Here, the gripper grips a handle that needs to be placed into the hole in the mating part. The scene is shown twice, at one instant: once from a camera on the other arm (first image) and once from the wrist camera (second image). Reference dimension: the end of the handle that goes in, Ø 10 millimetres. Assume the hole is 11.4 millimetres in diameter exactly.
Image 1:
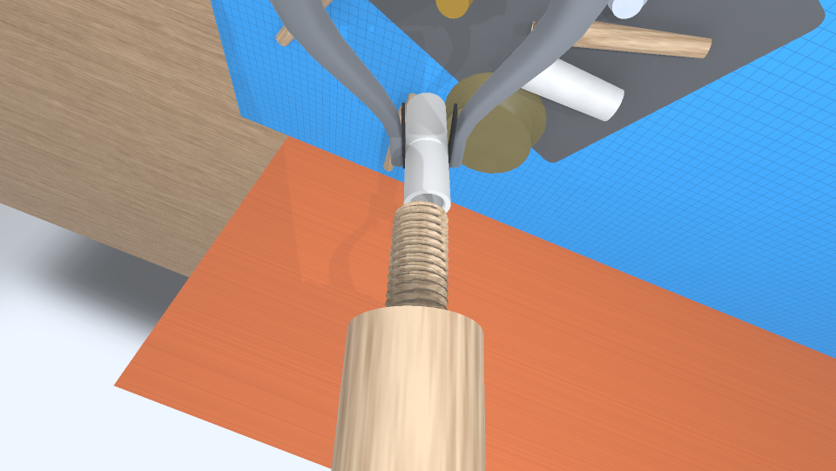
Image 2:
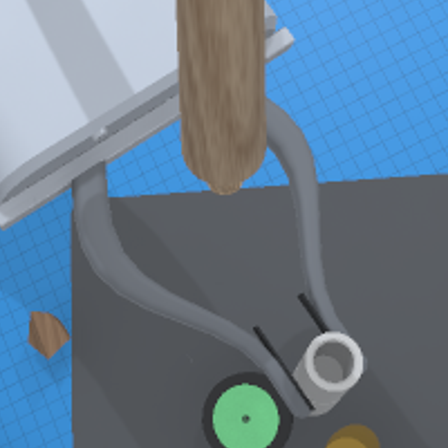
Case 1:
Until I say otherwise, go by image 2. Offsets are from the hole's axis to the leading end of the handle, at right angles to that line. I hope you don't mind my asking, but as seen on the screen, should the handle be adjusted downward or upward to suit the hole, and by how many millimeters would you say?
Downward, 38.3 mm

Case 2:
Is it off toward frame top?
Yes

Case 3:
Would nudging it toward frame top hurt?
Yes

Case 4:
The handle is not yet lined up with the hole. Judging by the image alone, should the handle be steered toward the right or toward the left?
Toward the right

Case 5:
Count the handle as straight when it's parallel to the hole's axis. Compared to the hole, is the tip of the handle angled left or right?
Right.

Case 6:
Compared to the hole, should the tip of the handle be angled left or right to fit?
Left.
